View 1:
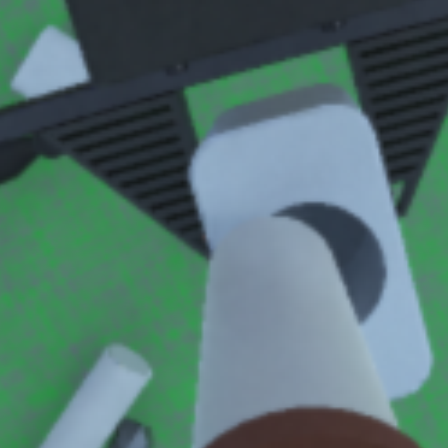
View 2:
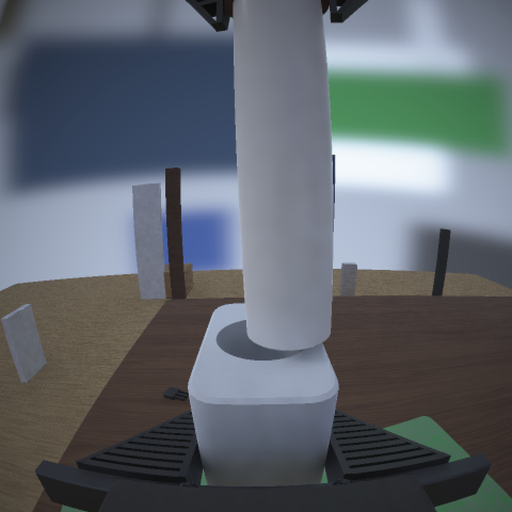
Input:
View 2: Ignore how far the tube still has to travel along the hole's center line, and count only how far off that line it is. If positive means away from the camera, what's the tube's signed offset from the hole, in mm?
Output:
-1.5 mm

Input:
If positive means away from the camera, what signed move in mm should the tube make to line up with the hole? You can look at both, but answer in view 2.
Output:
+1.5 mm

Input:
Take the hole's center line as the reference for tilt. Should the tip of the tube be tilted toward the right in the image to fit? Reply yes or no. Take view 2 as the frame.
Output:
no

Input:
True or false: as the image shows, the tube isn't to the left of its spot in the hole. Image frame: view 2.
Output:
True

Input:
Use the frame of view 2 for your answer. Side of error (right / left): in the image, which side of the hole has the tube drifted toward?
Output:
Right

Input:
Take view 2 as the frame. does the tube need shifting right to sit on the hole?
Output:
no
